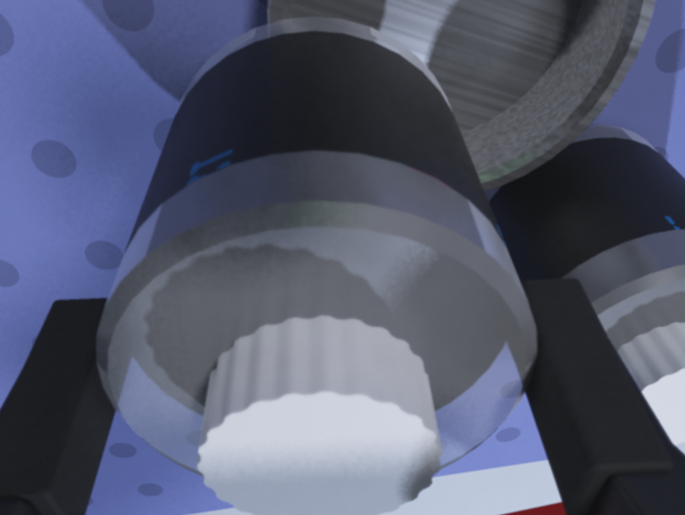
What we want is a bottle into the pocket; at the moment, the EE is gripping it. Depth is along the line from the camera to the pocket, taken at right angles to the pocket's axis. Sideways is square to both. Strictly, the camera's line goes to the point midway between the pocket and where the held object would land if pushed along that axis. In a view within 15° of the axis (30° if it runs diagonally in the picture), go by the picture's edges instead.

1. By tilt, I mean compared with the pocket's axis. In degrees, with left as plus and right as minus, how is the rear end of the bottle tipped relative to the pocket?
+3°

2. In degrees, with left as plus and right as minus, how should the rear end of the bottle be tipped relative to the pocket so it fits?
-3°

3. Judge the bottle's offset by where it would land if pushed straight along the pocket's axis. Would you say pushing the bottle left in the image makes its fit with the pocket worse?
Yes

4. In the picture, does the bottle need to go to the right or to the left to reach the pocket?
It needs to go to the right.

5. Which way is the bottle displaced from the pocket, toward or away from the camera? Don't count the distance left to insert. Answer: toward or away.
away
